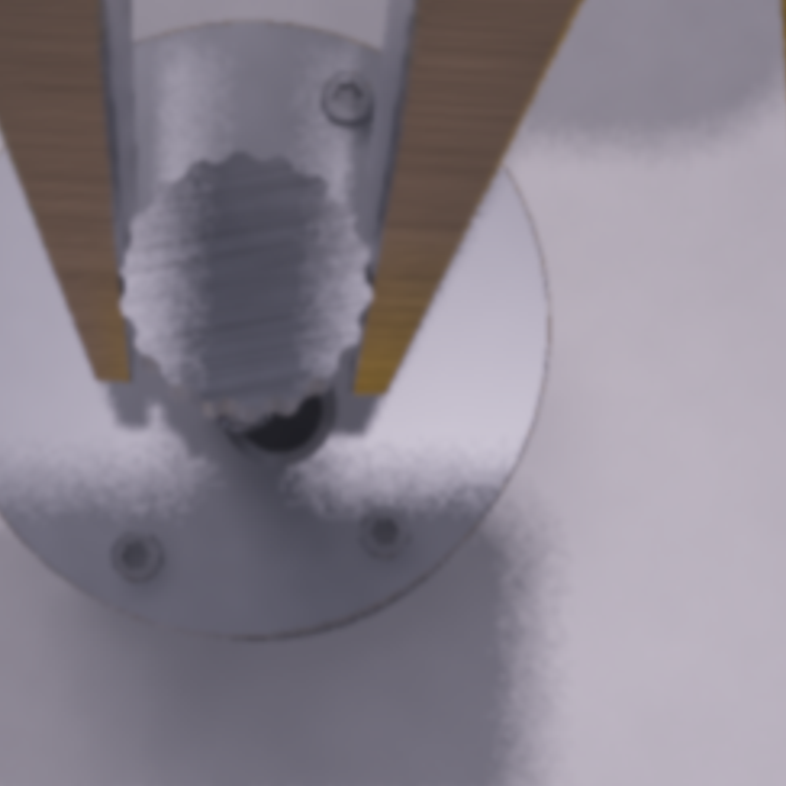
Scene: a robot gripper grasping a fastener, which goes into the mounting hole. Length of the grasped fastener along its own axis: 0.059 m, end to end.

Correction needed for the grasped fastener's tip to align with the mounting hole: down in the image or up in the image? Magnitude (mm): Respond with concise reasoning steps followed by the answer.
Tip at [240, 395], mounting hole at [278, 408]
Gap along the axis ≈ 0.5 mm
Pushed straight in, it lands at [240, 395]
Its miss has a component of 12.9 px up in the image
Scale that way ≈ 7.84 px/mm
Offset = 12.9 / 7.84 = 1.6 mm
Answer: Down, 1.6 mm
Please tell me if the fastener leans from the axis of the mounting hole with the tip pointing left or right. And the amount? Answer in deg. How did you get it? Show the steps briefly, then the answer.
Tip at [240, 395]
50 mm back along its center line: [244, 302]
If it were straight, that would be at [205, 320]
The difference has a component of 38.8 px right
At about 10.03 px/mm, that's 38.8 / 10.03 = 3.9 mm
Its upper end leans asin(3.9 / 50) = 4° that way, so its tip points left
Answer: Left, 4°
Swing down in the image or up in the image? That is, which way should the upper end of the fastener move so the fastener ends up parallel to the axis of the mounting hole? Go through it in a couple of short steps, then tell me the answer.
Tip at [240, 395]
50 mm back along its center line: [244, 302]
If it were straight, that would be at [205, 320]
The difference has a component of 16.9 px up in the image
At about 10.17 px/mm, that's 16.9 / 10.17 = 1.7 mm
Its upper end leans asin(1.7 / 50) = 2° that way, so its tip points down in the image
Answer: Down
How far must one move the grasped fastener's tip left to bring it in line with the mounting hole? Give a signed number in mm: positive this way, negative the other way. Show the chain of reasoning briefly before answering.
Tip at [240, 395], mounting hole at [278, 408]
Gap along the axis ≈ 0.5 mm
Pushed straight in, it lands at [240, 395]
Its miss has a component of 38.2 px left
Scale that way ≈ 7.76 px/mm
Offset = 38.2 / 7.76 = 4.9 mm
Answer: -4.9
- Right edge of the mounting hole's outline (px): [321, 407]
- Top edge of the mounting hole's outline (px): [278, 365]
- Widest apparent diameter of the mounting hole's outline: 87 px
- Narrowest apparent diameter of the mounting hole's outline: 85 px
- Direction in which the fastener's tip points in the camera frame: [-0.01, -0.02, 1.00]
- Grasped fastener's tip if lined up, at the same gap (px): [278, 407]
